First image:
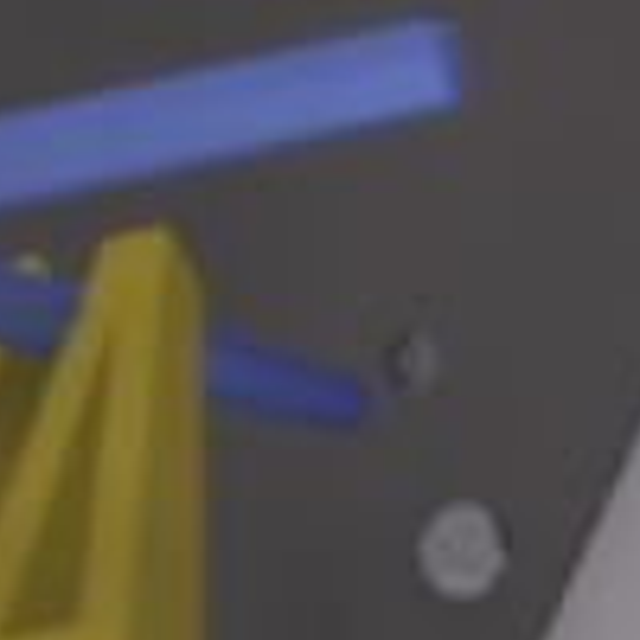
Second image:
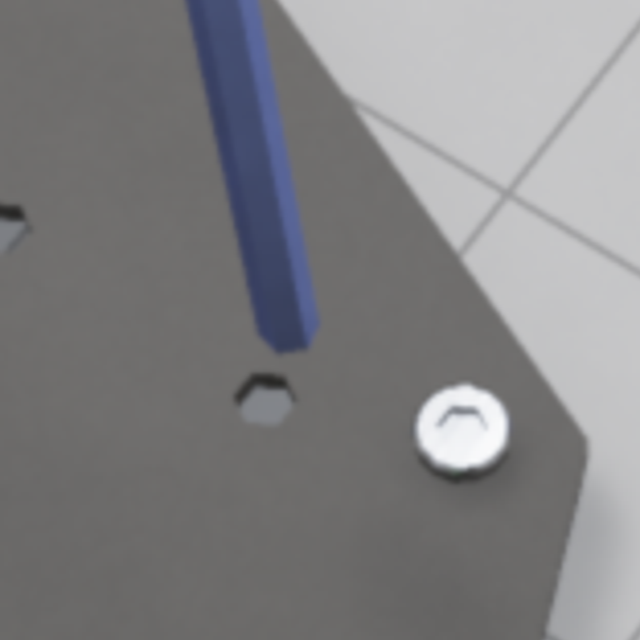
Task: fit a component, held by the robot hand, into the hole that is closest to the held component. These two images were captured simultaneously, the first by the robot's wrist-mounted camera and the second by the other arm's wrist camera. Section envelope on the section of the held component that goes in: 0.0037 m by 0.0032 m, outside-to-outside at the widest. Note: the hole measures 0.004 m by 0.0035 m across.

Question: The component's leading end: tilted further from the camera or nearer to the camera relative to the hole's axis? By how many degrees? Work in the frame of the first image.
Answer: 3 degrees further
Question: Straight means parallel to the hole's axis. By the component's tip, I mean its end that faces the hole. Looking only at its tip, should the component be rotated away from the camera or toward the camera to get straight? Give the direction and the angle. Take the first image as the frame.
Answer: Toward the camera, 3°
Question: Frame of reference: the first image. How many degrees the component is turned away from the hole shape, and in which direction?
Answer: 15° counterclockwise
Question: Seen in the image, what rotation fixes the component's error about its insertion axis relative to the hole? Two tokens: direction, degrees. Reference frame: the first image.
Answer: clockwise 15
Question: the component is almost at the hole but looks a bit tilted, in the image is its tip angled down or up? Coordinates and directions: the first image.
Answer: its tip is angled down.
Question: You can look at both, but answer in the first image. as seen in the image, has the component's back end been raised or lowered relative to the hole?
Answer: it's been raised.
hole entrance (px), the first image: (412, 360)
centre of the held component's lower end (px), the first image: (348, 405)
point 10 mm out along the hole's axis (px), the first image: (360, 360)
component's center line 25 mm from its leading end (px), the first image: (218, 367)
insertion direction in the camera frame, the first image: [0.23, 0.20, 0.95]
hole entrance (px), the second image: (265, 398)
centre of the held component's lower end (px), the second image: (289, 331)
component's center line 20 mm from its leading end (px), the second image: (248, 133)
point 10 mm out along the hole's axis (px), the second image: (252, 325)
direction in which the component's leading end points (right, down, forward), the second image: [0.05, 0.49, 0.87]
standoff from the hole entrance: 11.9 mm
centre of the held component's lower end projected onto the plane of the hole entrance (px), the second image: (302, 419)
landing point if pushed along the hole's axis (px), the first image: (411, 403)
